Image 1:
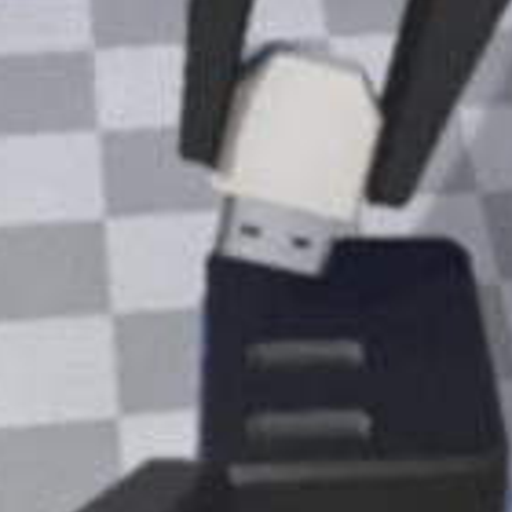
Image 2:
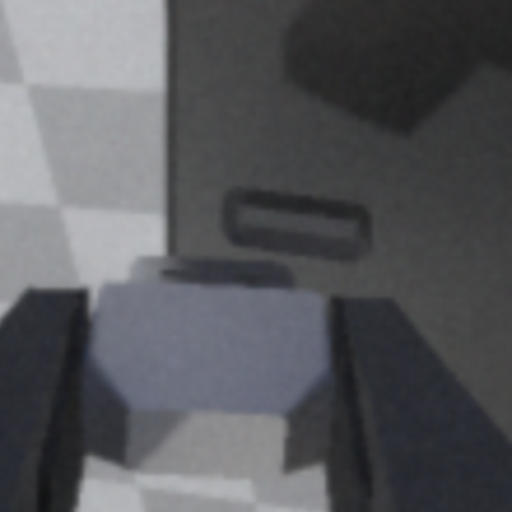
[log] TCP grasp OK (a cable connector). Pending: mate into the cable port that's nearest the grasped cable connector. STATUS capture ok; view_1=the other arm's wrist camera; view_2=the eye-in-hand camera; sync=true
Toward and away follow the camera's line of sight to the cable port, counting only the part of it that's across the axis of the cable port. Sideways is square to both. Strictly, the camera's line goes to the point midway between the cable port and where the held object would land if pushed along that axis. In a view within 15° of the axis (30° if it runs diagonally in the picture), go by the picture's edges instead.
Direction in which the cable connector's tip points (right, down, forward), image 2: [0.03, -0.43, 0.90]
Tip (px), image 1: (268, 254)
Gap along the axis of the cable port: 19.4 mm
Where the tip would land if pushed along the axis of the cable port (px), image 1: (274, 355)
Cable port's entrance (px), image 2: (296, 225)
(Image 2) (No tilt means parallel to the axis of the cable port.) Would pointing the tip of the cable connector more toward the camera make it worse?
No
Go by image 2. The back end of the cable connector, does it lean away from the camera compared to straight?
No
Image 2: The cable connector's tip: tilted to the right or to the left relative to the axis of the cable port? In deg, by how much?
Left, 12°
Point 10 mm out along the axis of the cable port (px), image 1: (303, 304)
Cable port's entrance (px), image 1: (305, 355)
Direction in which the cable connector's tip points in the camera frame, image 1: [-0.31, 0.82, 0.49]
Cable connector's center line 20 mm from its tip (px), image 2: (207, 373)
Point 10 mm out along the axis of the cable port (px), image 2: (276, 262)
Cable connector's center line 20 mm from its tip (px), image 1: (297, 141)
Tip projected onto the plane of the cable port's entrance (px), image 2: (254, 217)
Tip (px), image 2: (210, 290)
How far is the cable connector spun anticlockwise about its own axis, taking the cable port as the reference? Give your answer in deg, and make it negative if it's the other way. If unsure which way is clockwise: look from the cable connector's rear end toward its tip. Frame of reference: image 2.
-1
